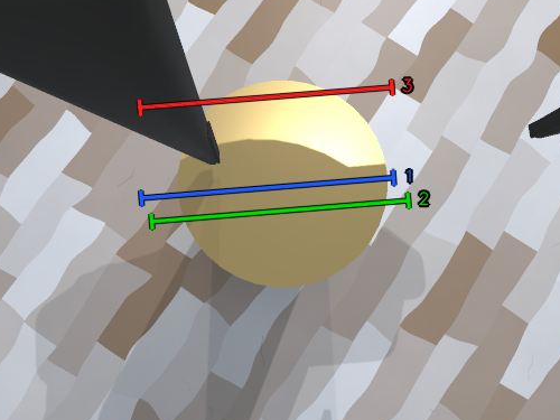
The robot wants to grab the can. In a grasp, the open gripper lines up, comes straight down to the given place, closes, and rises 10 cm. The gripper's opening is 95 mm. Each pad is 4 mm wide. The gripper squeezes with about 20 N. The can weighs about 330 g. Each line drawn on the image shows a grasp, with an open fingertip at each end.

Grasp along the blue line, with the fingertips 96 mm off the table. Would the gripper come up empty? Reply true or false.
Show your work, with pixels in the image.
Open fingertips: (141, 198) and (393, 177)
Way in: clear.
The fingers overlap it by 26 mm from their tips.
Width at the pads: 65 mm
Once gripped, the pads press on it head-on.
Weight: about 330 g
Center of mass: (273, 204), 2 mm horizontally from the middle of where it's gripped
The pads can hold that.
Answer: false
